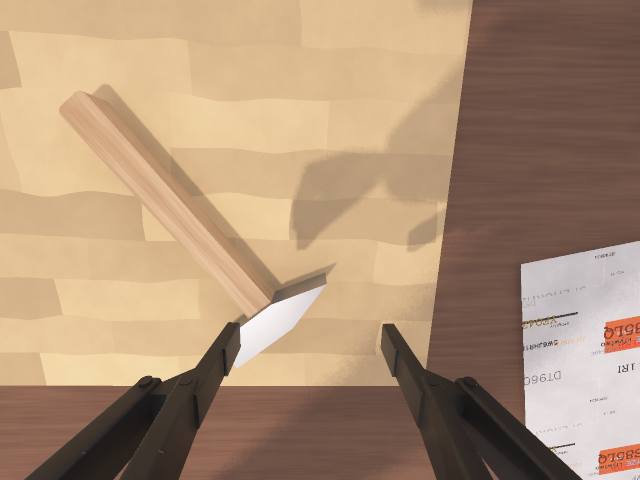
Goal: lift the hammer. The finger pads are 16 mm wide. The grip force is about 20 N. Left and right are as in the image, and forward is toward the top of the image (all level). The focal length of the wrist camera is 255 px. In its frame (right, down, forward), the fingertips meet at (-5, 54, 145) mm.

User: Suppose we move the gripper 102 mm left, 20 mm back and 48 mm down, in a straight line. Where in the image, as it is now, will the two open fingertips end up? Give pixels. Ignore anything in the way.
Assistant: (124, 323) and (231, 324)

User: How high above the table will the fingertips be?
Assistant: 41 mm

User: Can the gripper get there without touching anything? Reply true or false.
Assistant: true

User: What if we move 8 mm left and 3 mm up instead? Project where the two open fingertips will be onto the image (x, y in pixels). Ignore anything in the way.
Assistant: (225, 337) and (369, 338)

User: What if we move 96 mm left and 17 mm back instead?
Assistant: (72, 364) and (214, 364)

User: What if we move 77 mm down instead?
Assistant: (265, 283) and (358, 284)

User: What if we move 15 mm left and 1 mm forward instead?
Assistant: (212, 333) and (354, 334)

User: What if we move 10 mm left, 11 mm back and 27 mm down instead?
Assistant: (238, 326) and (355, 327)

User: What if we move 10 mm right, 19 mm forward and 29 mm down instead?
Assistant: (266, 282) and (386, 284)
